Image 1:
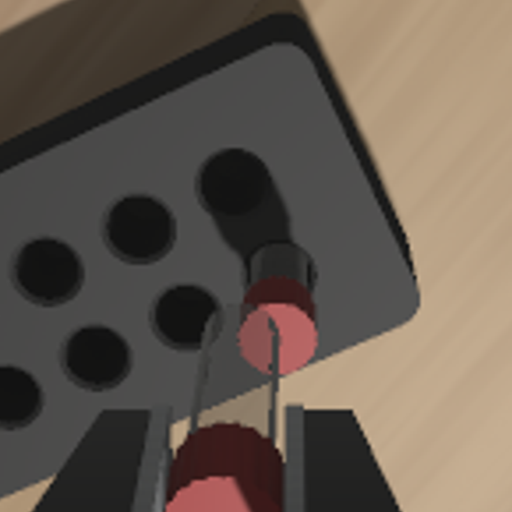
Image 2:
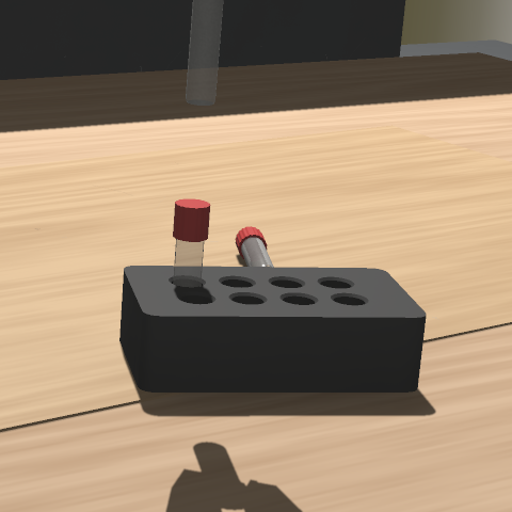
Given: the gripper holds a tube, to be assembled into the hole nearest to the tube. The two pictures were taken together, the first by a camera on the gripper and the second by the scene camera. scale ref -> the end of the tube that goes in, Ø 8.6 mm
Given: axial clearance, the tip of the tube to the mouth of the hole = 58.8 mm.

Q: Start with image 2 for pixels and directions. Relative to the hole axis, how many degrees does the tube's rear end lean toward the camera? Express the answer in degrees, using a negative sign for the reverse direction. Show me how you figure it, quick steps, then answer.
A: If it were straight, the tube would be seen about 78° from end-on
It's seen about 78° from end-on
Its rear end leans 78 - 78 = 0°
=> 0
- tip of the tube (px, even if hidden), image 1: (241, 335)
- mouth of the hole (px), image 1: (233, 185)
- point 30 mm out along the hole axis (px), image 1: (225, 253)
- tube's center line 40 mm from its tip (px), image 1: (224, 508)
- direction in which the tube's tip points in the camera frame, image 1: [0.01, -0.40, 0.92]
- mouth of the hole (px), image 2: (196, 297)
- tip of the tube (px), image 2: (200, 102)
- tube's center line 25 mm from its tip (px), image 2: (206, 15)
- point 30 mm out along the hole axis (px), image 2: (203, 200)
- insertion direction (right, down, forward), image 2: [-0.06, 0.96, 0.29]
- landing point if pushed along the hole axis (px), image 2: (186, 296)
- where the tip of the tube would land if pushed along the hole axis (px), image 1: (253, 182)
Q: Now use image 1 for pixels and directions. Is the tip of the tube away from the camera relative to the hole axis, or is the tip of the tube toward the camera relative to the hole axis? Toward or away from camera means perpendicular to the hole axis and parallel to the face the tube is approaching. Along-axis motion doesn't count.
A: toward
